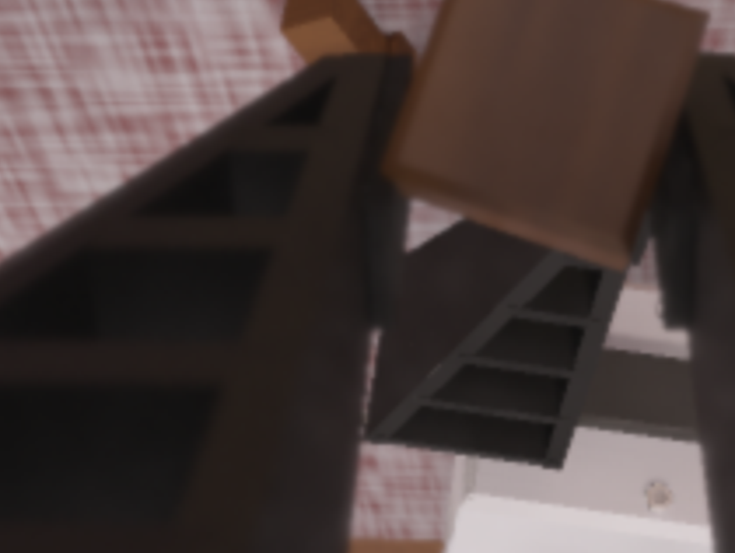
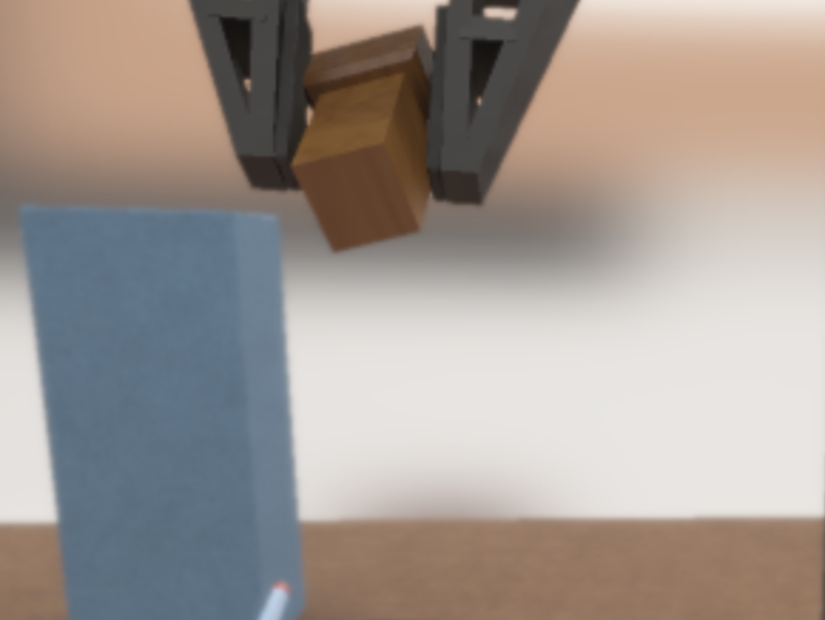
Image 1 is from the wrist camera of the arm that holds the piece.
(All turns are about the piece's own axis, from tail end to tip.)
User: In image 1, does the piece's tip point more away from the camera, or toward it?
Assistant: Away
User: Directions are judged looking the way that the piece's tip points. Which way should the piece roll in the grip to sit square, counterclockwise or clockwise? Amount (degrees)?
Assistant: 19° counterclockwise
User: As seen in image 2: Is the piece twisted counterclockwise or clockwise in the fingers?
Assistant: Counterclockwise
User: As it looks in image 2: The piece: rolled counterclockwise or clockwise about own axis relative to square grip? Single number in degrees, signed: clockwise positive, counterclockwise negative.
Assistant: -19
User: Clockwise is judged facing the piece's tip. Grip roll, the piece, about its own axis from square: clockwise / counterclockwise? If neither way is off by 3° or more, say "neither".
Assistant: Counterclockwise
